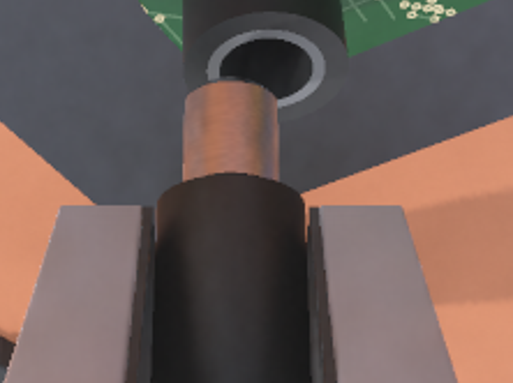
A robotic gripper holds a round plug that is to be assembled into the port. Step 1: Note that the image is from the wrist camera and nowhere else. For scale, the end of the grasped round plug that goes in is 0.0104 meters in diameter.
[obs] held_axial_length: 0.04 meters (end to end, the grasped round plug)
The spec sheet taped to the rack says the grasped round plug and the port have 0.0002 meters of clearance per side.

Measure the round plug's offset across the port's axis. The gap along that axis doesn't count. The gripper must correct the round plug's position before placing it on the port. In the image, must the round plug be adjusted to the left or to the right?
To the right
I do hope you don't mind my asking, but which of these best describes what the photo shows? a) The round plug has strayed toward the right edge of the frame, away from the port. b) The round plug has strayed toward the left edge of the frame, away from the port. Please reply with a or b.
b
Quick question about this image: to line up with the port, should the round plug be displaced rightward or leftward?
It should be displaced rightward.
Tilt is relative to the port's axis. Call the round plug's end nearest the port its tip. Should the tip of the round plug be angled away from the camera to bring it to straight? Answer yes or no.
yes
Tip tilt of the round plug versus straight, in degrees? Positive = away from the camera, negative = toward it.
-11°
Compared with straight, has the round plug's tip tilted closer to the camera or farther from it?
Closer to the camera.
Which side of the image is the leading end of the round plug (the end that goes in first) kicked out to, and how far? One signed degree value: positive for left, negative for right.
-2°
